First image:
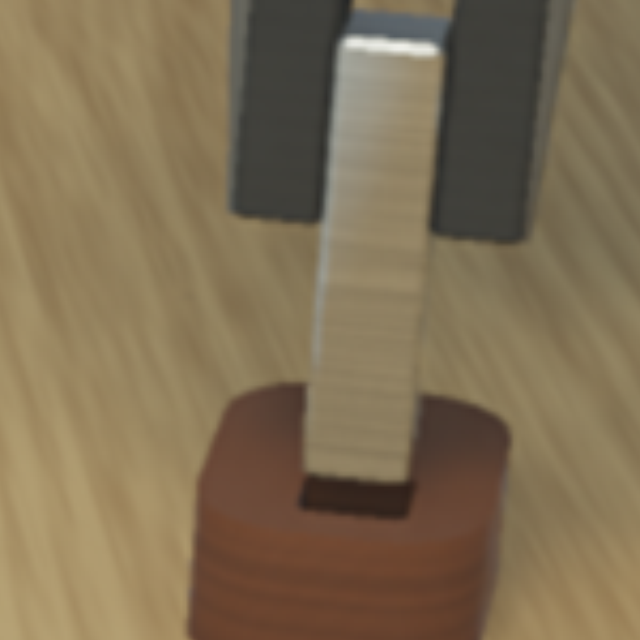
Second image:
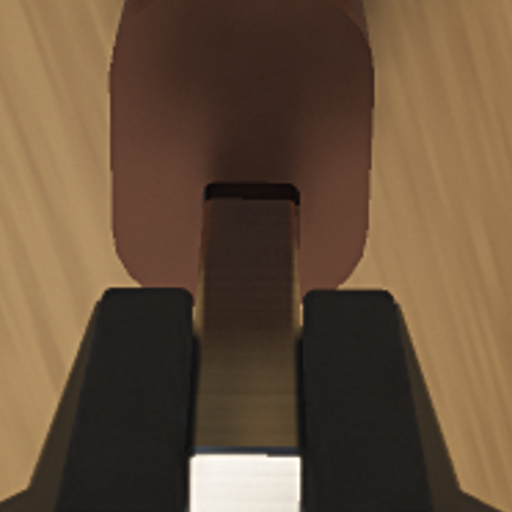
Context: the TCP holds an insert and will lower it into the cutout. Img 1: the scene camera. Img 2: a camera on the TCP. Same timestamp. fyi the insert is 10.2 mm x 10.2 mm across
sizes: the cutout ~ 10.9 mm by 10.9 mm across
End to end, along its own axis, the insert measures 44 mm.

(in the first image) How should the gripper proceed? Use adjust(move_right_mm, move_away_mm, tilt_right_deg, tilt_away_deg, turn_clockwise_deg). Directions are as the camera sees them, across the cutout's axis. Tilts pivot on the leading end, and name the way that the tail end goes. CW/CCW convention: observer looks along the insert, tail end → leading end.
adjust(0.1, -0.3, 0, 0, 0)
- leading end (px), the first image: (358, 463)
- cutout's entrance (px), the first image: (357, 494)
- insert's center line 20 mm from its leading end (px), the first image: (375, 267)
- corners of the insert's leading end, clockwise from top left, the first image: (318, 440), (410, 451), (399, 485), (306, 475)
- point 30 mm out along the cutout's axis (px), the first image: (383, 200)
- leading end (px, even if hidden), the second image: (249, 237)
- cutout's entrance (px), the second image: (250, 225)
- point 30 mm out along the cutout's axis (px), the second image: (248, 384)
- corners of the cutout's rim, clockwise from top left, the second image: (202, 182), (299, 183), (297, 267), (202, 266)
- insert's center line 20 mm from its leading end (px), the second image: (247, 340)
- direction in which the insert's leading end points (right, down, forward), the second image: [-0.02, -0.32, 0.95]
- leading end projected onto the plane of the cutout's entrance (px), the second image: (249, 223)
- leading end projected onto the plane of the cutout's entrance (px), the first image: (356, 493)
